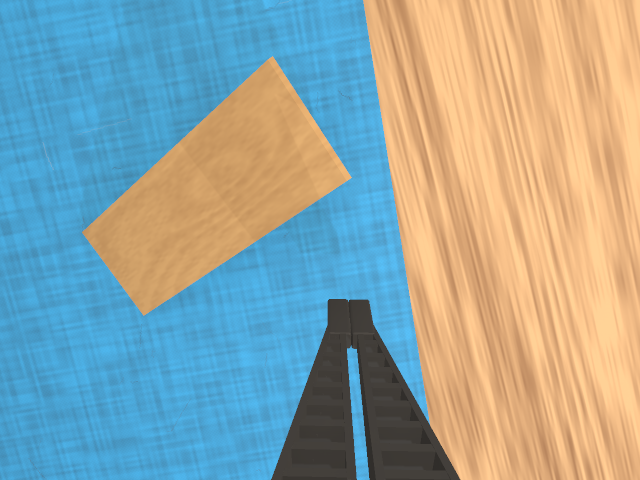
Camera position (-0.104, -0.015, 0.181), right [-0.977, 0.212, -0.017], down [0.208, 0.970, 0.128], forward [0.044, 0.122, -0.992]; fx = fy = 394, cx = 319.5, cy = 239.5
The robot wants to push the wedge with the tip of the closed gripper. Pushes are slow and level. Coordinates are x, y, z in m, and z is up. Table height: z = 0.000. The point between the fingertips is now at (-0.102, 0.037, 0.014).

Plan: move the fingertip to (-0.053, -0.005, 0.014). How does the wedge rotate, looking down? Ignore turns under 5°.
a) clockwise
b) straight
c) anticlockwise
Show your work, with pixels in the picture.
The push goes from (348, 306) to (214, 236).
In the picture, it goes mostly left.
The center of mass is at (235, 186).
The push's line passes below the center of mass.
Pushing left, below the center of mass, turns it clockwise.
Answer: a

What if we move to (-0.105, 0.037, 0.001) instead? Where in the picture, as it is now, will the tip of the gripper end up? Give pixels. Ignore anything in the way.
(351, 296)
